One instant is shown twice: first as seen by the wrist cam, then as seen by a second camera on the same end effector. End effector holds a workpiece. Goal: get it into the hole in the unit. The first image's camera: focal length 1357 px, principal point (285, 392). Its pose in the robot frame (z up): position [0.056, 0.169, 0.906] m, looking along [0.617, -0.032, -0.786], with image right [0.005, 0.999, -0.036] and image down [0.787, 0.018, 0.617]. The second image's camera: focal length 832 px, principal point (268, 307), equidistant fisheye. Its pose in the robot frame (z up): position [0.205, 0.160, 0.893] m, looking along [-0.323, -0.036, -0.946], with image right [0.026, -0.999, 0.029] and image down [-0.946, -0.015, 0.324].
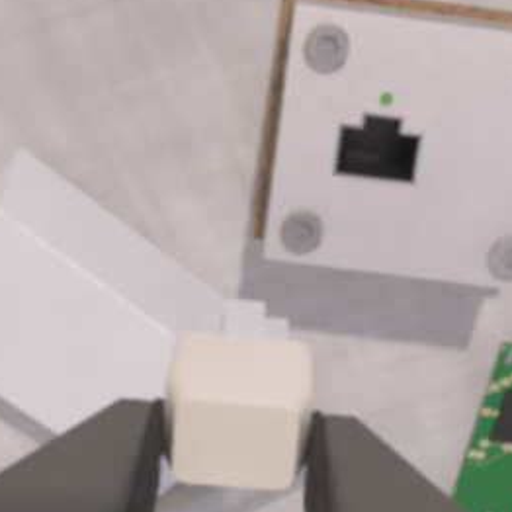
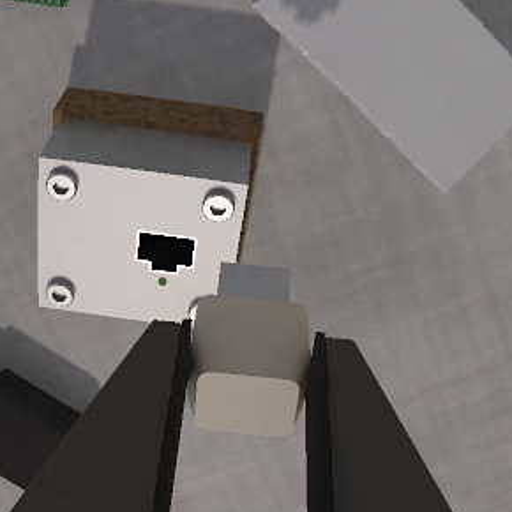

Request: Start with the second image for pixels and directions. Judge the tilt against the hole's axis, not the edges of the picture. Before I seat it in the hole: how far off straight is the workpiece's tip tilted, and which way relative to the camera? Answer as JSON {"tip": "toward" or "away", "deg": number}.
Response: {"tip": "away", "deg": 4}
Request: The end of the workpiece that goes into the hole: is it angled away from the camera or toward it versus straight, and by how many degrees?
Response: Away from the camera, 4°
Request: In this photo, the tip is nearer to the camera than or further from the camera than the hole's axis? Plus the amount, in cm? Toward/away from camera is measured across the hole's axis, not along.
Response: Nearer, 2.08 cm
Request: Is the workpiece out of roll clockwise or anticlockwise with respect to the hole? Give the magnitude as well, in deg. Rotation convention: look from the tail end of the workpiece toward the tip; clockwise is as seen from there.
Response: Anticlockwise, 3 degrees
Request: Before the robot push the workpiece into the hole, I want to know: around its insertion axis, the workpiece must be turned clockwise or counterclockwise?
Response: Clockwise
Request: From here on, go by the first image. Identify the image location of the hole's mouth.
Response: (377, 154)
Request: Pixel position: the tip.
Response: (243, 337)
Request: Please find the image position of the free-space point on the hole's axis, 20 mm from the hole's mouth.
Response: (387, 179)
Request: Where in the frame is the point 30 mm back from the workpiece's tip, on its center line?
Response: (236, 434)
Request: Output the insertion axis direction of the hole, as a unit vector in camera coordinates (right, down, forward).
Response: [0.00, -0.34, 0.94]
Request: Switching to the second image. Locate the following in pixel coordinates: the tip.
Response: (253, 281)
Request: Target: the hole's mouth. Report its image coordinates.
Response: (165, 249)
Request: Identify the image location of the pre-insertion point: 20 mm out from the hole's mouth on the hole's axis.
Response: (153, 303)
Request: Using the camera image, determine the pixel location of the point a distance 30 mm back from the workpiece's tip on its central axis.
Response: (246, 391)
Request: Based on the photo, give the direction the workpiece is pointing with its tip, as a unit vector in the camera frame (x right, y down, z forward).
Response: [0.02, -0.54, 0.84]
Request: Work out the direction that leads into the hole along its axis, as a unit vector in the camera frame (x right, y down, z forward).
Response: [0.02, -0.60, 0.80]
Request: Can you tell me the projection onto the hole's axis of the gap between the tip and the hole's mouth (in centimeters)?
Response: 3.68 cm
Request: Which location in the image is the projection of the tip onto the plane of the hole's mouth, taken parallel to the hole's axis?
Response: (259, 179)
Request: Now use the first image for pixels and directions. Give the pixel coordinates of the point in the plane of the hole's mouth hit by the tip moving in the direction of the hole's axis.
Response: (248, 267)
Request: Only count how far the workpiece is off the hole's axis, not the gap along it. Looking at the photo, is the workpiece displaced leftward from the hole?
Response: Yes
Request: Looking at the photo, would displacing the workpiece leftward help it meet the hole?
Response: No
